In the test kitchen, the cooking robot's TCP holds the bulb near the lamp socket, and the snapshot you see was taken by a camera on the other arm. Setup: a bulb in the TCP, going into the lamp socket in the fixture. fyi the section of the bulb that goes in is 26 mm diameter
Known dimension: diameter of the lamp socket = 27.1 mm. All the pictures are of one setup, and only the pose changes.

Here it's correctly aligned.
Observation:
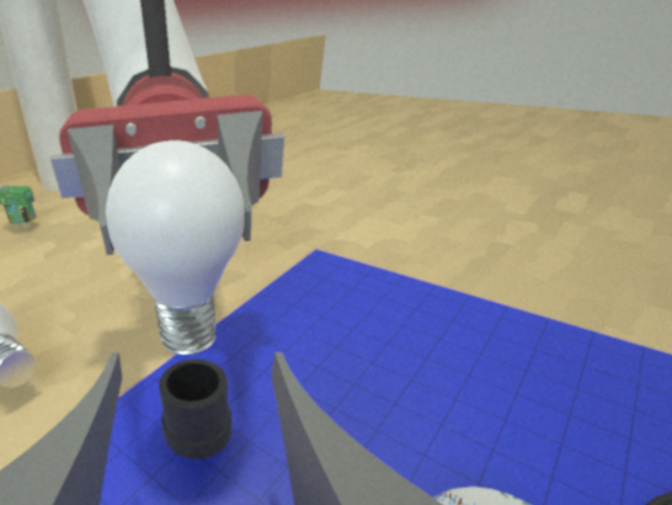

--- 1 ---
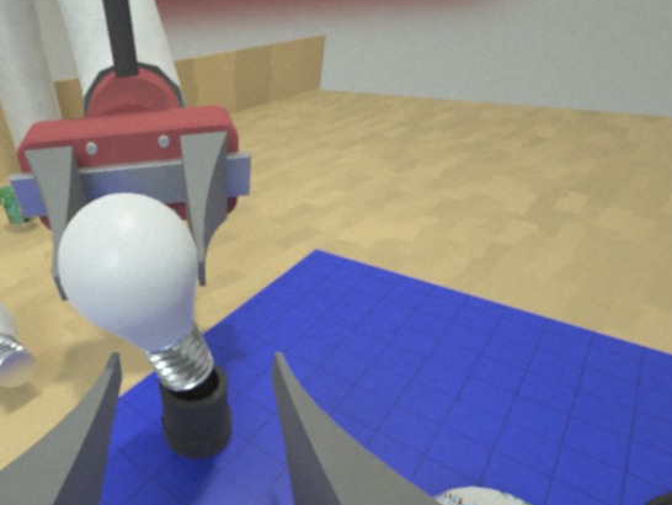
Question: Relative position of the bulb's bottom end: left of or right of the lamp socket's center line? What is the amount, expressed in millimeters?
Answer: 1.8 mm left
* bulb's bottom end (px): (187, 370)
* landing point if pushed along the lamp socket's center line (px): (191, 398)
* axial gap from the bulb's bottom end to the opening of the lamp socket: 18.7 mm

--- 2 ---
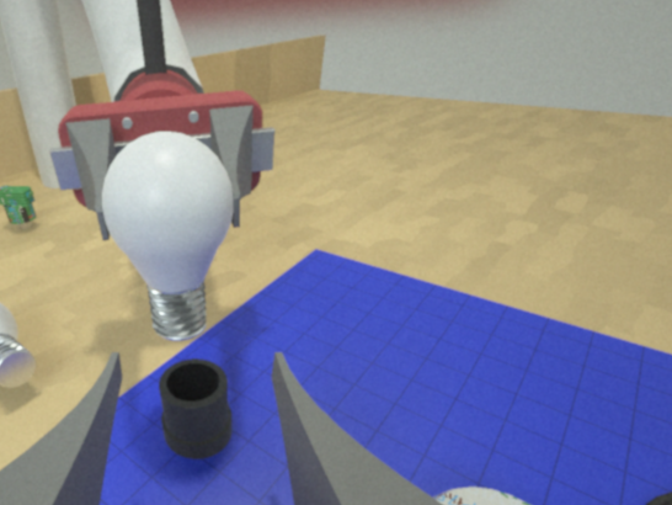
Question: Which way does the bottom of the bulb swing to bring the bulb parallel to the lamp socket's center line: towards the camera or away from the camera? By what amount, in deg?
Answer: 2° away
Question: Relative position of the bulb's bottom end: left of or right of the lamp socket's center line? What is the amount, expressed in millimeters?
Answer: 3.2 mm left
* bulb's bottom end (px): (180, 325)
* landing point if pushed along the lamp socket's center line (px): (185, 369)
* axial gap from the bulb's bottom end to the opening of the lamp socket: 29.0 mm

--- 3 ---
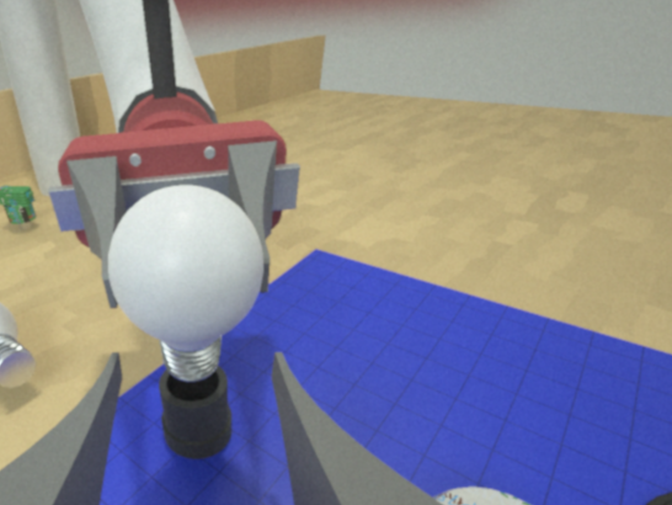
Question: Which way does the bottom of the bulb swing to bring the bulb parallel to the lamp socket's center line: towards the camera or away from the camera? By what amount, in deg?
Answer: 17° towards
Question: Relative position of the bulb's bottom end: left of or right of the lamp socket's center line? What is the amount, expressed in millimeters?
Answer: 0.5 mm right
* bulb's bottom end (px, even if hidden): (191, 357)
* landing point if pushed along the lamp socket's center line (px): (195, 394)
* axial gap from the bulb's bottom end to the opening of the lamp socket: 24.5 mm

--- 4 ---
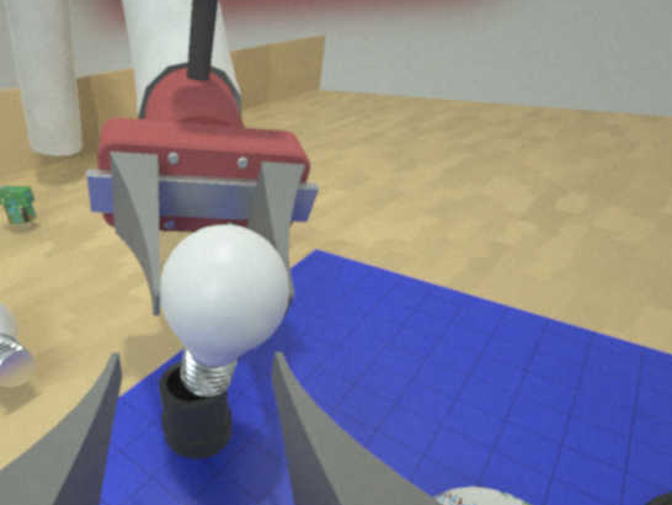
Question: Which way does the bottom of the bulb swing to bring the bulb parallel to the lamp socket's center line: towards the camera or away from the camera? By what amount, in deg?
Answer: 10° towards
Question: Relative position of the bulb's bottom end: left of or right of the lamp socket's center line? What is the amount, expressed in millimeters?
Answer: 6.8 mm right
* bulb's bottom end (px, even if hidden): (206, 376)
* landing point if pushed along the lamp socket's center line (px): (206, 380)
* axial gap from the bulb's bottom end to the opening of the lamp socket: 2.9 mm

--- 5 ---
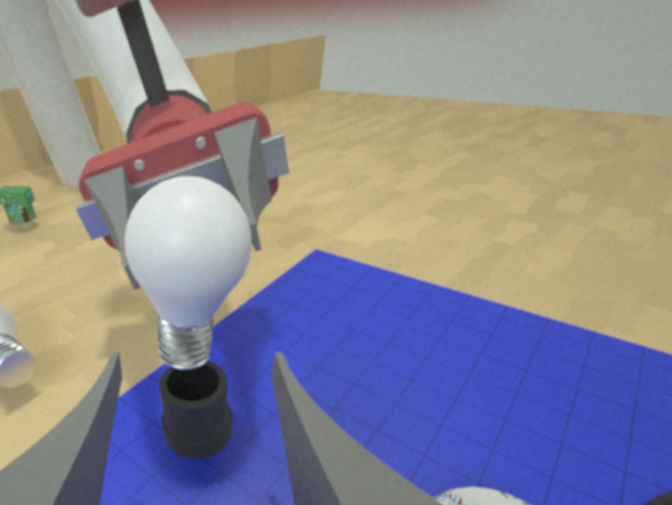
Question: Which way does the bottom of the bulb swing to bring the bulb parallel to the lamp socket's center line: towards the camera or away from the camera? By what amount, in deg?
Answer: 0°
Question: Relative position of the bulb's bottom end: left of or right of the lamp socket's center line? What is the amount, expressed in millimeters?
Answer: 2.7 mm left
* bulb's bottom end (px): (184, 353)
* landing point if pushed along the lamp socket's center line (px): (186, 375)
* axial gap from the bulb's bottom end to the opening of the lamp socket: 15.2 mm

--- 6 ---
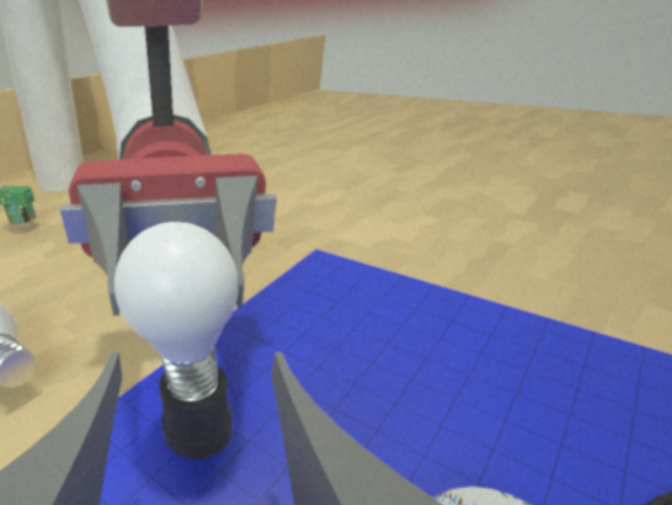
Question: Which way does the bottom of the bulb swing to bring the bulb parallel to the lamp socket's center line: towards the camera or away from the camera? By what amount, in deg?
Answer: 1° away
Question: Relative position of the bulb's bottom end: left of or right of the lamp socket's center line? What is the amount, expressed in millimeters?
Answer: 0.1 mm right
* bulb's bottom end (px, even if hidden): (193, 383)
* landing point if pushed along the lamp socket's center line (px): (193, 384)
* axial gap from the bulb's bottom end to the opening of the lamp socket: 0.7 mm
